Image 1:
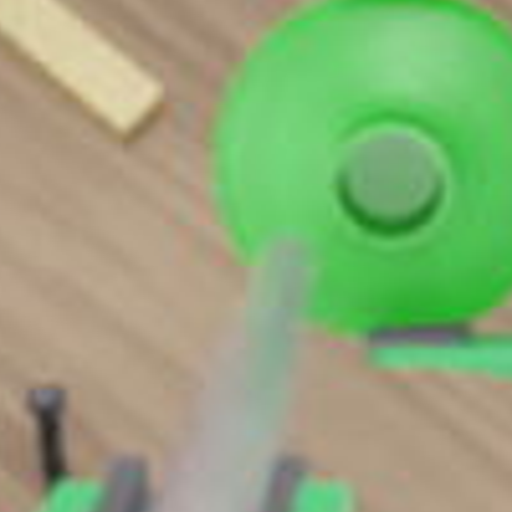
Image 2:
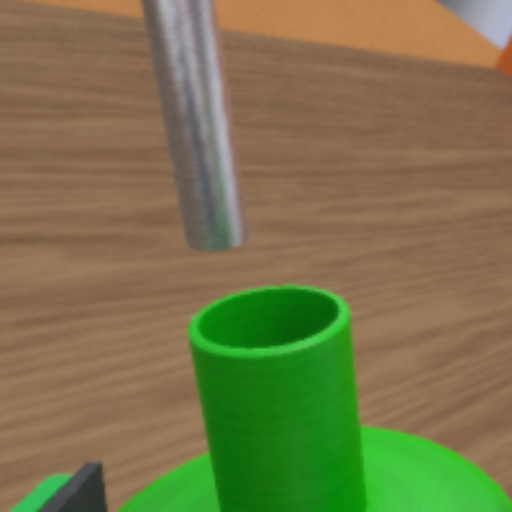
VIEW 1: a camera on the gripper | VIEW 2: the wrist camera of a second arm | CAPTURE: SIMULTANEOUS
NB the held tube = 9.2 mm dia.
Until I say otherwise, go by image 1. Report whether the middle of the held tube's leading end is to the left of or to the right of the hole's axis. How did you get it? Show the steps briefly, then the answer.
Tip at (287, 259), hole at (390, 185)
Gap along the axis ≈ 4.7 mm
Pushed straight in, it lands at (289, 255)
Its miss has a component of 101.0 px to the left
Scale that way ≈ 6.12 px/mm
Offset = 101.0 / 6.12 = 16.5 mm
Answer: Left
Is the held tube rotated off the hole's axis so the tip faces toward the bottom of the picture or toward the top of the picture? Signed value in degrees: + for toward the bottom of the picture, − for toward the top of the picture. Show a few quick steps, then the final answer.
Tip at (287, 259)
50 mm back along its center line: (268, 320)
If it were straight, that would be at (257, 319)
The difference has a component of 0.4 px toward the bottom of the picture
At about 7.76 px/mm, that's 0.4 / 7.76 = 0.1 mm
Its back end leans asin(0.1 / 50) = 0° that way
Answer: 0
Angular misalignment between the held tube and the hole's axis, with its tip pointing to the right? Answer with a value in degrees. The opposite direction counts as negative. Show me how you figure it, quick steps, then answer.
Tip at (287, 259)
50 mm back along its center line: (268, 320)
If it were straight, that would be at (257, 319)
The difference has a component of 11.2 px to the right
At about 7.83 px/mm, that's 11.2 / 7.83 = 1.4 mm
Its back end leans asin(1.4 / 50) = 2° that way, so its tip points to the left
Answer: -2
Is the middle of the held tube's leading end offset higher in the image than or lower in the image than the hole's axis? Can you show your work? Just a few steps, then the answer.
Tip at (287, 259), hole at (390, 185)
Gap along the axis ≈ 4.7 mm
Pushed straight in, it lands at (289, 255)
Its miss has a component of 69.6 px toward the bottom of the picture
Scale that way ≈ 6.09 px/mm
Offset = 69.6 / 6.09 = 11.4 mm
Answer: Lower
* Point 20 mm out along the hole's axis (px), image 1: (389, 199)
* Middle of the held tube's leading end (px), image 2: (218, 239)
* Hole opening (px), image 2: (269, 316)
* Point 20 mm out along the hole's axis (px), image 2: (249, 162)
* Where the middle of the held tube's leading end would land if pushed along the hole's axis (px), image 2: (223, 268)
